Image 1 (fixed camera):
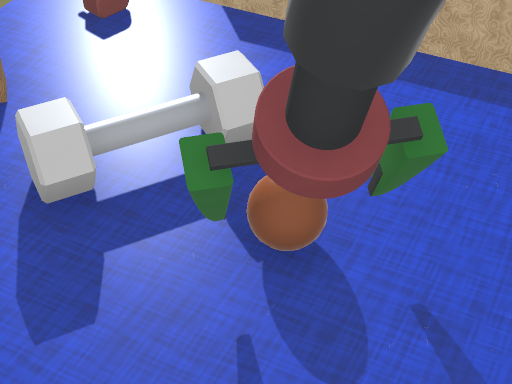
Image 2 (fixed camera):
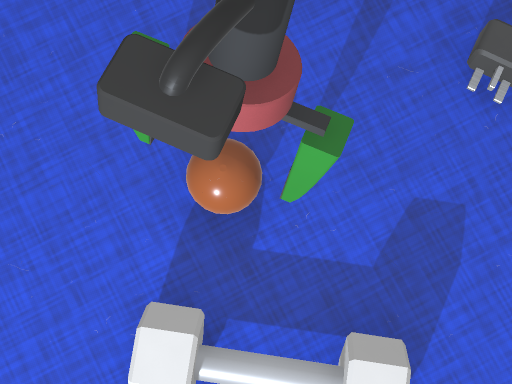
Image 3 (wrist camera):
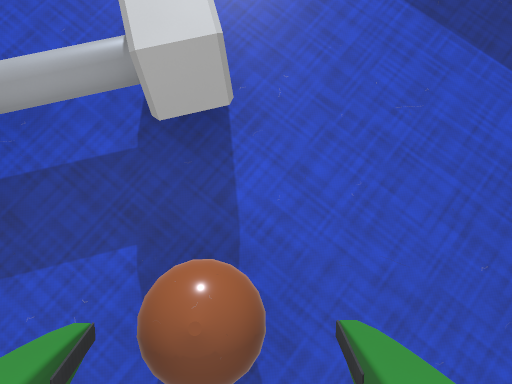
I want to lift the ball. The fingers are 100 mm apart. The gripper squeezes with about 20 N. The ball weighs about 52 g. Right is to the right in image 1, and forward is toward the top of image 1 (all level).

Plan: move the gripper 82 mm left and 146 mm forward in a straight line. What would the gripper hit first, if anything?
The dumbbell
